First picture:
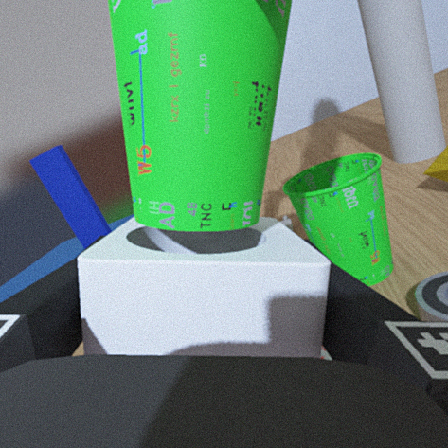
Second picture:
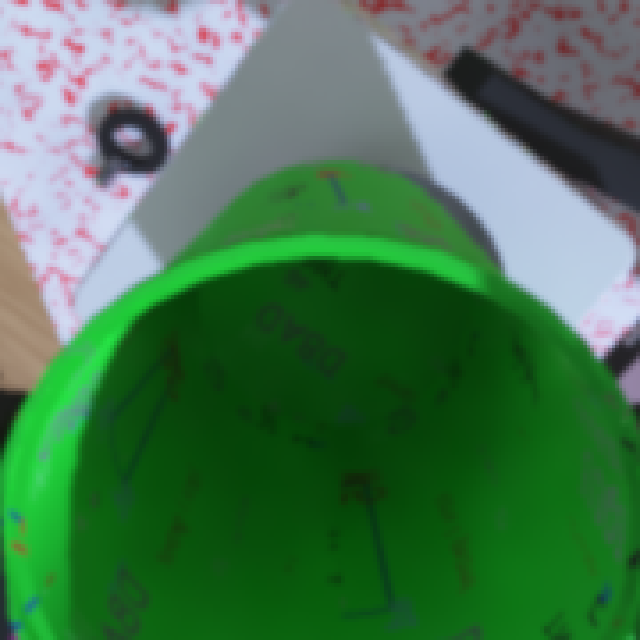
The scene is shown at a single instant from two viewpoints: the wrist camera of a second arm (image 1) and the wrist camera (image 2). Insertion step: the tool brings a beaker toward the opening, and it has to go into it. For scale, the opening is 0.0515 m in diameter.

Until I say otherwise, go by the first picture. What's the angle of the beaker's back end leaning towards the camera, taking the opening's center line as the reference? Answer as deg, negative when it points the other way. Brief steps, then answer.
Tip at (197, 217)
50 mm back along its center line: (199, 81)
If it were straight, that would be at (199, 81)
The difference has a component of 0.0 px closer to the camera
At about 0.78 px/mm, that's 0.0 / 0.78 = 0.0 mm
Its back end leans asin(0.0 / 50) = 0° that way
Final answer: 0
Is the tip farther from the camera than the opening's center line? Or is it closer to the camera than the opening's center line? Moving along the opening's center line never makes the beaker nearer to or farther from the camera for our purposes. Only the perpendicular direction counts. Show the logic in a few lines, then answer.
The first picture: tip at (197, 217), opening at (197, 234)
The second picture: tip at (334, 298), opening at (362, 309)
Let g be the gap along the axis, d the offset away from the first picture's camera, and s the offset to the right in the first picture
s ≈ 0.0 mm
In the first picture it looks 6.3 mm out along the axis: 0.97 g + 0.23 d = 6.3
In the second picture it looks -4.7 mm across the axis (right is positive): -0.77 d + 0.63 s = -4.7
Solving: g = 5.0 mm, d = 6.1 mm
Final answer: farther
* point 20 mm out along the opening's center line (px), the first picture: (197, 180)
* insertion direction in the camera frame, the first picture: [-0.02, 0.98, 0.18]
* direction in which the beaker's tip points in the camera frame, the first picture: [-0.02, 0.98, 0.18]
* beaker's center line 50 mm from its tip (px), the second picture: (331, 421)
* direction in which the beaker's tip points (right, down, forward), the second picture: [-0.01, -0.33, 0.94]
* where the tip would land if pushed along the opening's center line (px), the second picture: (334, 289)
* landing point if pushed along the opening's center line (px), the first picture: (197, 230)
